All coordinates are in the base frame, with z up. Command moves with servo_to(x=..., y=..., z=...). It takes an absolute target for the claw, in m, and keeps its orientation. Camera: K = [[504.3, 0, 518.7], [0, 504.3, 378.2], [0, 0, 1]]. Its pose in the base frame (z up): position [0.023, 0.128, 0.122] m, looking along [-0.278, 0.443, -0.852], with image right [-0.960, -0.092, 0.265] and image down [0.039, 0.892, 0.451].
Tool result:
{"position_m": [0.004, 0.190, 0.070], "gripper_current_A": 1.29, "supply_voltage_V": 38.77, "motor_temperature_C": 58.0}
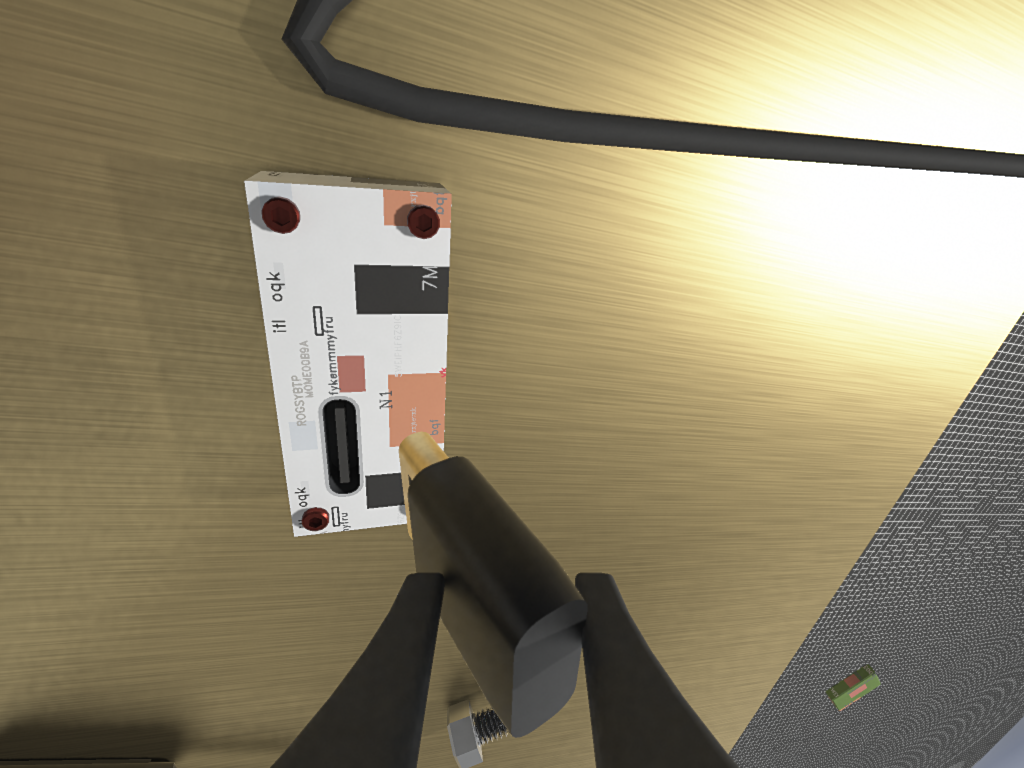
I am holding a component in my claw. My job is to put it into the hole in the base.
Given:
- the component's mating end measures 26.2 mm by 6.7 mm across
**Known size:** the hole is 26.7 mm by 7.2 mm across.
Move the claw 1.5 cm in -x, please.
servo_to(x=-0.011, y=0.190, z=0.070)
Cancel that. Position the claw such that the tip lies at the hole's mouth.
servo_to(x=0.019, y=0.197, z=0.045)
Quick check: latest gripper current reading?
1.29 A
